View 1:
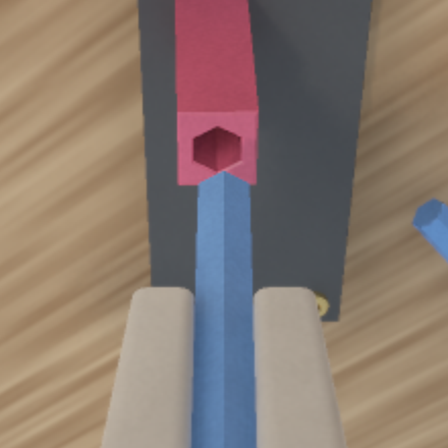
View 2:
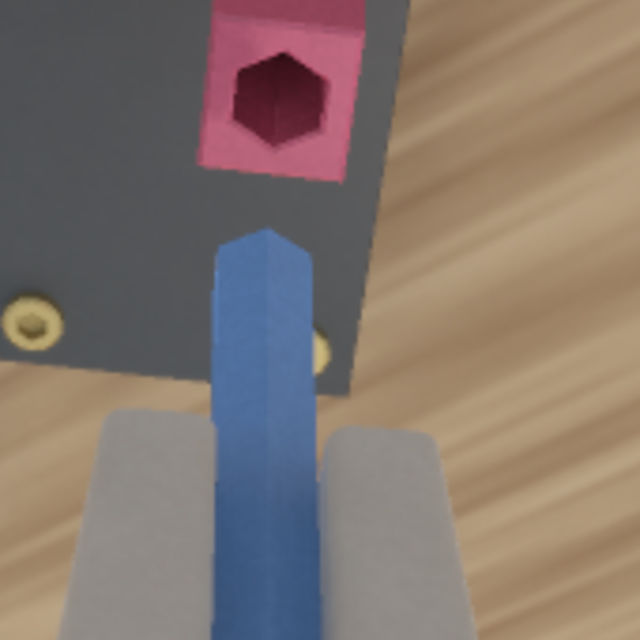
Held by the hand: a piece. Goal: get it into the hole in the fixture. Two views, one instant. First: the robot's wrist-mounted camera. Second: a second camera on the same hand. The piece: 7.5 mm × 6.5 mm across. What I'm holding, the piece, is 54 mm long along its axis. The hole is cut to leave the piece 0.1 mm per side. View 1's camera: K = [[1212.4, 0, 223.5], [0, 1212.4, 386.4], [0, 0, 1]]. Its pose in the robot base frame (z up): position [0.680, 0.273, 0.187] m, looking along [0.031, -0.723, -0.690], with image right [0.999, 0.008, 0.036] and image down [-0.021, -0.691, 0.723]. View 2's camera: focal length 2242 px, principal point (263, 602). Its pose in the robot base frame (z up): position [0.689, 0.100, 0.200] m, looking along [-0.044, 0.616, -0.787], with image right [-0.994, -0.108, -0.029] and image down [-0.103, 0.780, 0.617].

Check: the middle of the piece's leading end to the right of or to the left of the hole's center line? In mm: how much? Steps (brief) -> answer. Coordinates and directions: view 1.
Leading end at (223, 194), hole at (217, 150)
Gap along the axis ≈ 16.4 mm
Pushed straight in, it lands at (219, 120)
Its miss has a component of 3.6 px to the right
Scale that way ≈ 7.23 px/mm
Offset = 3.6 / 7.23 = 0.5 mm
So: Right, 0.5 mm
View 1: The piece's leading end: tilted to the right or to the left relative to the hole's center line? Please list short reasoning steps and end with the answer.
Leading end at (223, 194)
30 mm back along its center line: (223, 347)
If it were straight, that would be at (233, 361)
The difference has a component of 9.0 px to the left
At about 9.1 px/mm, that's 9.0 / 9.1 = 1.0 mm
Its tail end leans asin(1.0 / 30) = 2° that way, so its leading end points to the right
So: Right
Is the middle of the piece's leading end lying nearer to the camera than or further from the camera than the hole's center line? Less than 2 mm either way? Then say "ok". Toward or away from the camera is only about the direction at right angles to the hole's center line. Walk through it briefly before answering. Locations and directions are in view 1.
View 1: leading end at (223, 194), hole at (217, 150)
View 2: leading end at (262, 270), hole at (279, 101)
Let g be the gap along the axis, d the offset away from view 1's camera, and s the offset to the right in view 1
s ≈ 0.5 mm
In view 1 it looks 5.5 mm out along the axis: 0.58 g + 0.82 d = 5.5
In view 2 it looks 11.5 mm out along the axis: 0.43 g - 0.9 d - 0.01 s = 11.5
Solving: g = 16.4 mm, d = -4.9 mm
So: Nearer
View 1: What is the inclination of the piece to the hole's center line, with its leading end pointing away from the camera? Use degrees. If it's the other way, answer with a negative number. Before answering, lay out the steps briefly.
If it were straight, the piece would be seen about 37° from end-on
It's seen about 33° from end-on
Its tail end leans 37 - 33 = 4° nearer to the camera, so its leading end points further from the camera
So: 4
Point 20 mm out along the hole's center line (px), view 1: (222, 242)
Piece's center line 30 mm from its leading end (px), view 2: (261, 554)
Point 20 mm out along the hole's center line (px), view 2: (271, 233)
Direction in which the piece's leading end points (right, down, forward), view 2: [0.00, -0.67, 0.74]
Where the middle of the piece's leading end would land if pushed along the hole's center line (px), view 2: (268, 161)
